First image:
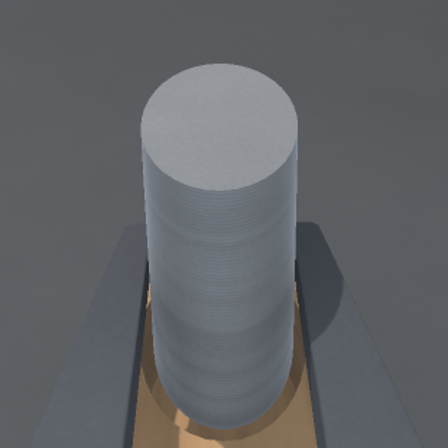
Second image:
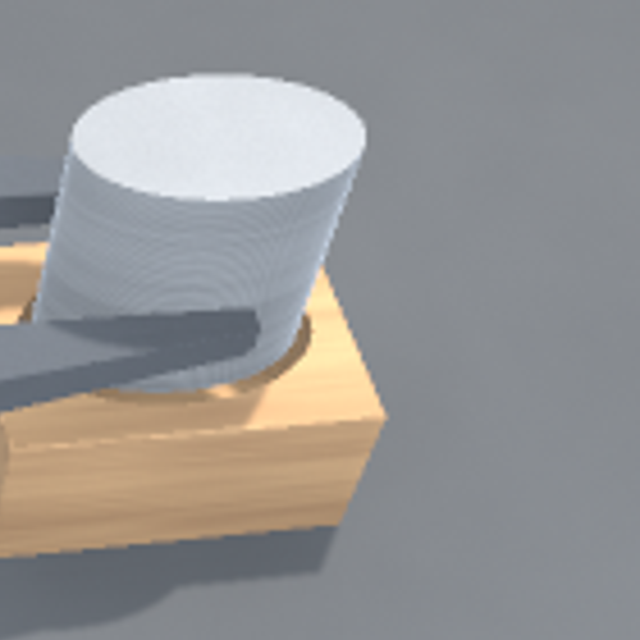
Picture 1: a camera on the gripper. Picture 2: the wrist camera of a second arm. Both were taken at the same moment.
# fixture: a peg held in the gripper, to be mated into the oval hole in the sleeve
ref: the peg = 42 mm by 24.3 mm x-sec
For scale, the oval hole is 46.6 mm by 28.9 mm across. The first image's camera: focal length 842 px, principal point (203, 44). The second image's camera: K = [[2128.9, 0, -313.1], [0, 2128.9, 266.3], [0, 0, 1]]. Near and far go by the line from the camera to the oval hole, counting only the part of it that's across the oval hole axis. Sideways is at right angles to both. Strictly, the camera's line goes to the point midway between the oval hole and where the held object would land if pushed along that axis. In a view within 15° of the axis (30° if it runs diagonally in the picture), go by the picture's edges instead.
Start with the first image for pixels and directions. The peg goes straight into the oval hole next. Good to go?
Yes. It's lined up and straight, so push it straight in.
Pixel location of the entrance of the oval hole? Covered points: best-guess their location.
(222, 333)
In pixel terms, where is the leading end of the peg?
(223, 333)
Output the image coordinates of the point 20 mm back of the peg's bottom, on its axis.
(221, 238)
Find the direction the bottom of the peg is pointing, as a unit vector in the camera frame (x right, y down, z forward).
[0.02, 0.92, 0.38]
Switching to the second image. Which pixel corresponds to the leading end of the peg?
(162, 329)
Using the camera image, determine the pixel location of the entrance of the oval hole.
(164, 329)
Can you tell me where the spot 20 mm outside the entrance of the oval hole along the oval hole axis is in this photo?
(189, 243)
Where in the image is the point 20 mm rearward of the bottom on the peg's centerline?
(188, 243)
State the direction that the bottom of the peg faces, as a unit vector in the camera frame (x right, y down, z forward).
[-0.02, 0.66, 0.75]
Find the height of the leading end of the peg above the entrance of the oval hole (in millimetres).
0.2
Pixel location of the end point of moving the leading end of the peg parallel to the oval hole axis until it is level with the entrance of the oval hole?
(162, 330)
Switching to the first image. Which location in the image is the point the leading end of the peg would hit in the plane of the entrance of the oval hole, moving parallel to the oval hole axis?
(223, 334)
